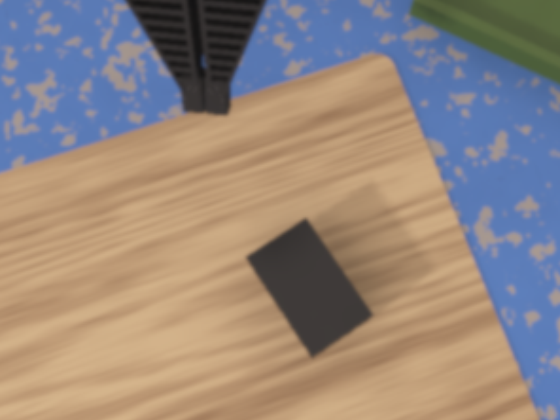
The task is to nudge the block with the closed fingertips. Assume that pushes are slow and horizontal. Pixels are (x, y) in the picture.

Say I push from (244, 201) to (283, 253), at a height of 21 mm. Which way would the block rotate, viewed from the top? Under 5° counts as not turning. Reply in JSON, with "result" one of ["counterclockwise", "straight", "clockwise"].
{"result": "straight"}
